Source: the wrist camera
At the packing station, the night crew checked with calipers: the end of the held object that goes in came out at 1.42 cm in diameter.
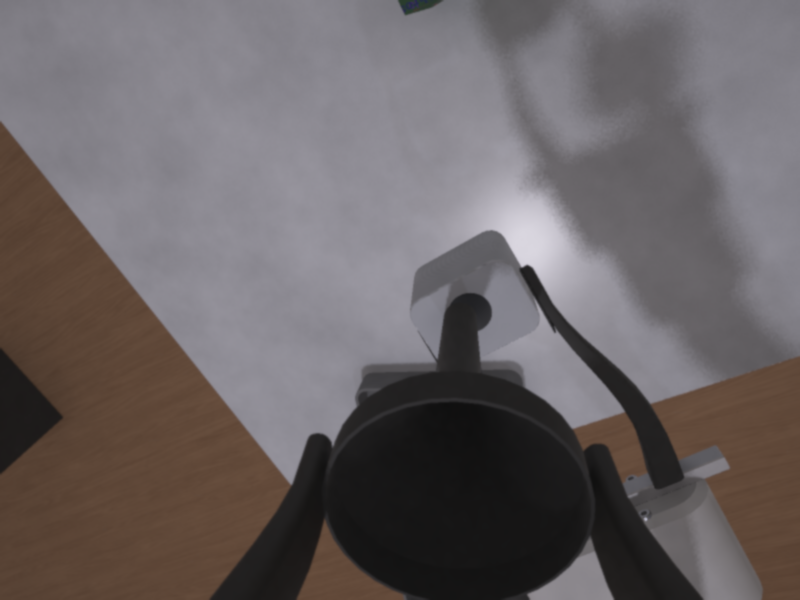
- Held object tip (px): (460, 317)
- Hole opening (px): (470, 313)
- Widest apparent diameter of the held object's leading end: 33 px
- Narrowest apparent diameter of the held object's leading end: 29 px
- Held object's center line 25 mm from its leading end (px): (459, 353)
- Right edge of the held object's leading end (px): (476, 316)
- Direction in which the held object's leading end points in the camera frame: [0.10, -0.43, 0.90]
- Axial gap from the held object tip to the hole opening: 2 mm
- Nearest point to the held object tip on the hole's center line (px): (470, 315)
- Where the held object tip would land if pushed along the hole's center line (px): (459, 314)

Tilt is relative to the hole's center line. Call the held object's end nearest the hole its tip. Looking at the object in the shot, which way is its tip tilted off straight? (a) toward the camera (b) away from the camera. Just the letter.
a

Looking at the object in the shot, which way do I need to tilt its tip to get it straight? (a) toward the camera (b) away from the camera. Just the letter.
b

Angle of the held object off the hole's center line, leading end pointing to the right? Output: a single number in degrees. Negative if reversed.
+2

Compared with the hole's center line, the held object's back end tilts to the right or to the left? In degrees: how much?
2° left

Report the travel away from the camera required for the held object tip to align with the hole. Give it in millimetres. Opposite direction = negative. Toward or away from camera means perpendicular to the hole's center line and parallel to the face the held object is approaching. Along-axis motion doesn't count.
0
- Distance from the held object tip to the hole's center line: 4 mm
